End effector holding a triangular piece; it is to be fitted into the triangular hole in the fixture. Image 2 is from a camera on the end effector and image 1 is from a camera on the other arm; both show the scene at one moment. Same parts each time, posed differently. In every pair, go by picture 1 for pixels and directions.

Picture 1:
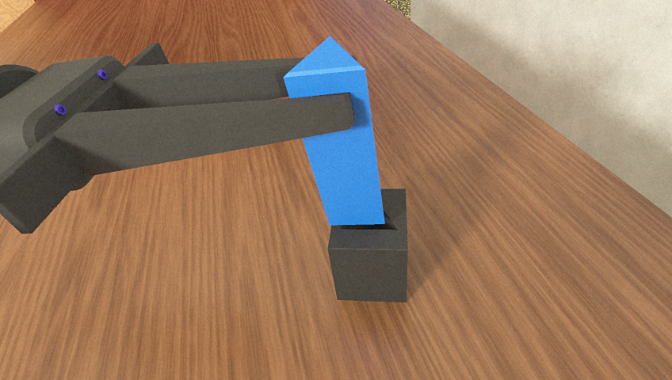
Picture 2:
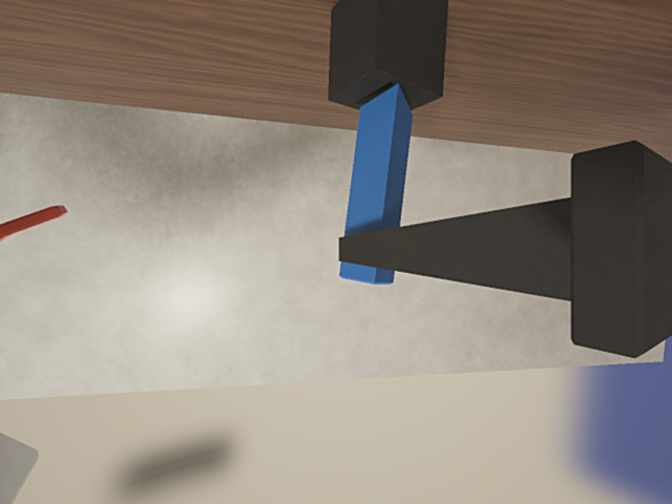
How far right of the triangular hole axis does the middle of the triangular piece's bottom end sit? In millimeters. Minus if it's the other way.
-6.5
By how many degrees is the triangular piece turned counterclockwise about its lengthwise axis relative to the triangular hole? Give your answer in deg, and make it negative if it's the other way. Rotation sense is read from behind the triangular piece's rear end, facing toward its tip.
0
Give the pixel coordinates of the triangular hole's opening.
(369, 216)

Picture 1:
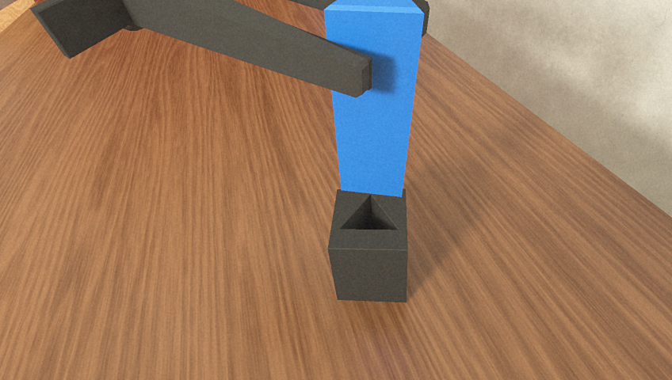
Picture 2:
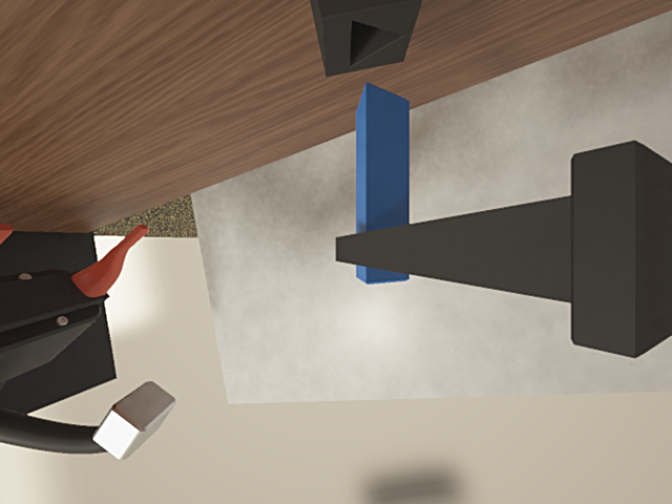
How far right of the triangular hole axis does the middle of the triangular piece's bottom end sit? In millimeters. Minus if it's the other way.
3.6
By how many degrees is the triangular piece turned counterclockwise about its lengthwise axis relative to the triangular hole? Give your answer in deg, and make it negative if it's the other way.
-5
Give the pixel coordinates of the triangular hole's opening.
(369, 216)

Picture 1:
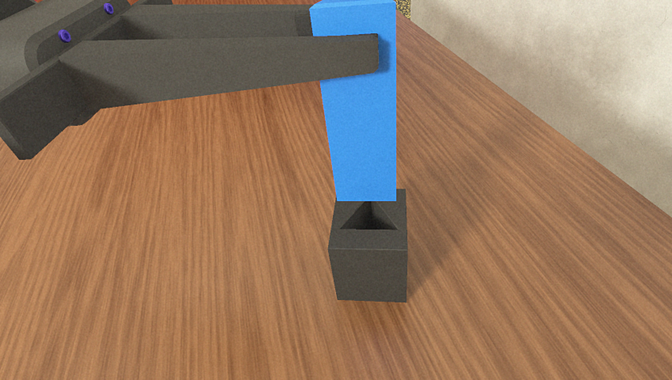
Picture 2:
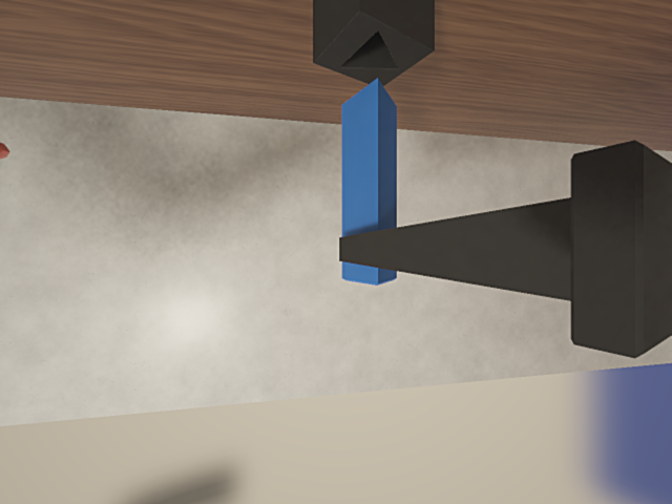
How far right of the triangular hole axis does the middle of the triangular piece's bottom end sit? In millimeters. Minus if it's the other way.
0.0
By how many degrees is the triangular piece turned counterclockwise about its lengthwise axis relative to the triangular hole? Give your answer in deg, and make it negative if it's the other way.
0
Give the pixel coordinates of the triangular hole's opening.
(369, 216)
